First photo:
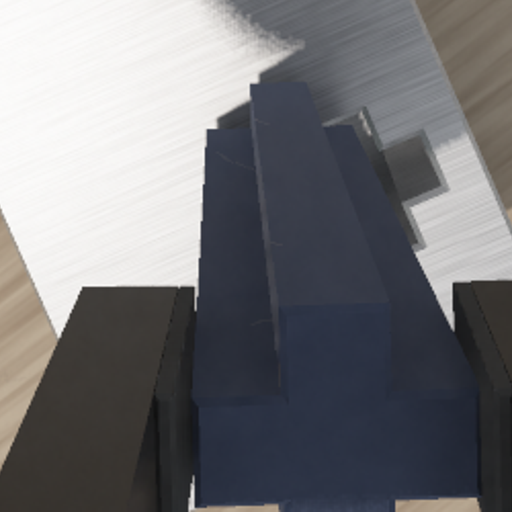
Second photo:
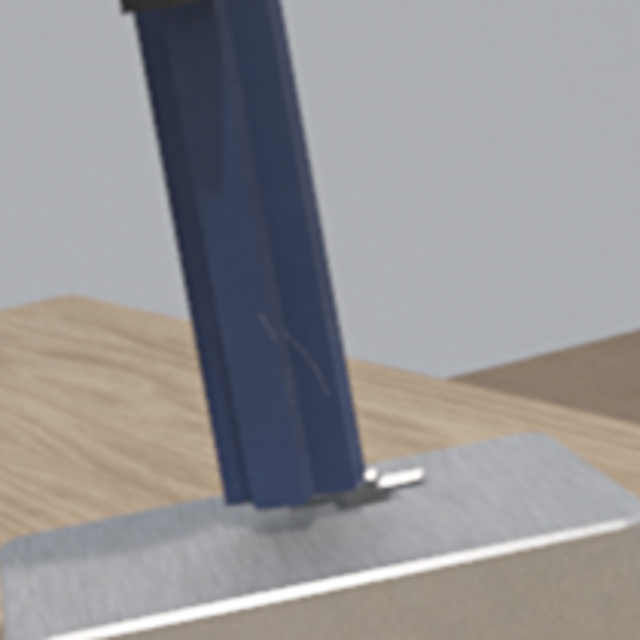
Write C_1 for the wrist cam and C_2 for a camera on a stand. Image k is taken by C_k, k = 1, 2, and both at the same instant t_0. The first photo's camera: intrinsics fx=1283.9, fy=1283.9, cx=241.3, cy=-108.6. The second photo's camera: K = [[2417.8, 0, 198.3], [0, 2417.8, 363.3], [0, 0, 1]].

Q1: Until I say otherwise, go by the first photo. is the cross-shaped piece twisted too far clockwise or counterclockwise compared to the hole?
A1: clockwise

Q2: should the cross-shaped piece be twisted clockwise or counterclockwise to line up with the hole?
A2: counterclockwise

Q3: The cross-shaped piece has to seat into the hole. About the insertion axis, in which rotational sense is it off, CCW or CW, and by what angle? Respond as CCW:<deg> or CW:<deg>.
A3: CW:22

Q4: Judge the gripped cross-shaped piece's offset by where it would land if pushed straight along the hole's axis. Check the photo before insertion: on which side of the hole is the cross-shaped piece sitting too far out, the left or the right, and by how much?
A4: The left, 13.9 mm

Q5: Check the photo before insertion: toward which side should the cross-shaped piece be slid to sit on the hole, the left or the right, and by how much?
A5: The right, 13.9 mm

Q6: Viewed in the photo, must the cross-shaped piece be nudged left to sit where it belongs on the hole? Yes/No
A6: No

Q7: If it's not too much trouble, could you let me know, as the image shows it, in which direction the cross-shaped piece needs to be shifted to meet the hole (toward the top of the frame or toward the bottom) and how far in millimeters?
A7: Toward the bottom of the frame, 6.8 mm

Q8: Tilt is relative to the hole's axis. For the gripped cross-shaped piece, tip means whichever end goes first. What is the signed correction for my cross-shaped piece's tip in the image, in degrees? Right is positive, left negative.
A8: 2°
